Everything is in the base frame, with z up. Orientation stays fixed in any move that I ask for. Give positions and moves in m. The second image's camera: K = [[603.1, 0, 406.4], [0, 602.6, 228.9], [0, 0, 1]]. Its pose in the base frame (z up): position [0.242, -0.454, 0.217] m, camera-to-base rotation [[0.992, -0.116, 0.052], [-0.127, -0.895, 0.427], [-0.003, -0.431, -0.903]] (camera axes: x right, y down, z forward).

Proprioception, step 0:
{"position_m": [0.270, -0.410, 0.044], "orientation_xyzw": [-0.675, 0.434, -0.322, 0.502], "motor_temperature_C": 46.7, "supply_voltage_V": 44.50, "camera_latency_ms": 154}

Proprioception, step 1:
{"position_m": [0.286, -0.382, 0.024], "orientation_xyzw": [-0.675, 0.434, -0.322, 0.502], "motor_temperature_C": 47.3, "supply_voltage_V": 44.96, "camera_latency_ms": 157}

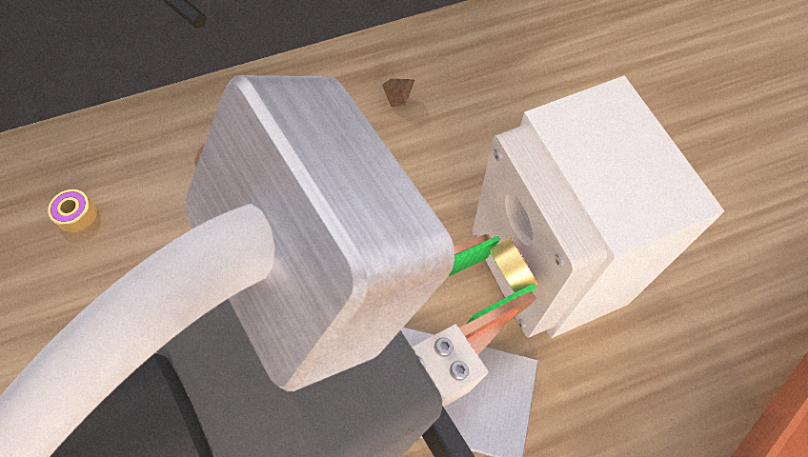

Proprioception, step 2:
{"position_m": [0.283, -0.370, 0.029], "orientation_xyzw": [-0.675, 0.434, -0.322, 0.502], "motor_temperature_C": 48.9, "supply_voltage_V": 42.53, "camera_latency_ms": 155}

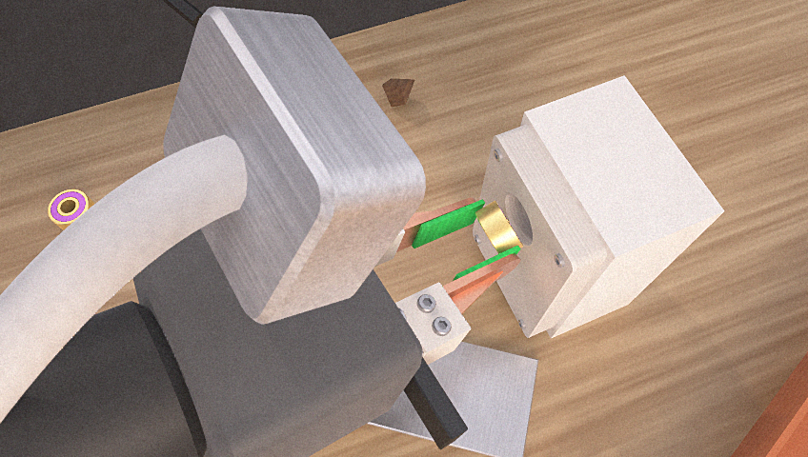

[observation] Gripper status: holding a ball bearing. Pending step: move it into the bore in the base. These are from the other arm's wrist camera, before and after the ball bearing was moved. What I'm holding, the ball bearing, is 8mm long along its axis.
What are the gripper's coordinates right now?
[0.283, -0.370, 0.029]
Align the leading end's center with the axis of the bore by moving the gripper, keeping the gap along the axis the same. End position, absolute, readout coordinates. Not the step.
[0.283, -0.370, 0.029]
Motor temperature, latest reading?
48.9 C
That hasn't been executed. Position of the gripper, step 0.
[0.270, -0.410, 0.044]
